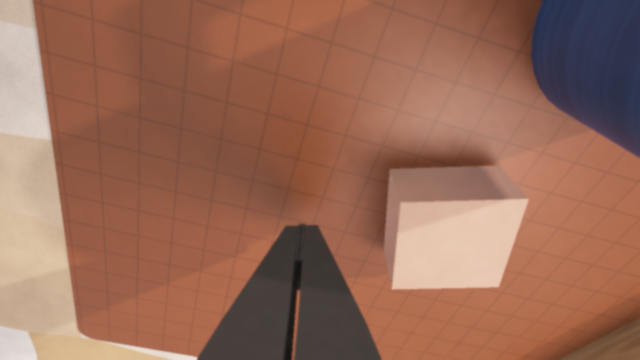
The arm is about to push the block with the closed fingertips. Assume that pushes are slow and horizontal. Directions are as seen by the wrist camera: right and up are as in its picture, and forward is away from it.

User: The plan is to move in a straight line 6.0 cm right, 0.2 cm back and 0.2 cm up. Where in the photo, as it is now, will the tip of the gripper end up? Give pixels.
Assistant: [453, 234]

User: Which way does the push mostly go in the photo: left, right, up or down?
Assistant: right

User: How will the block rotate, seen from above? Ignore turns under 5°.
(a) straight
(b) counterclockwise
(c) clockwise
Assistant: a
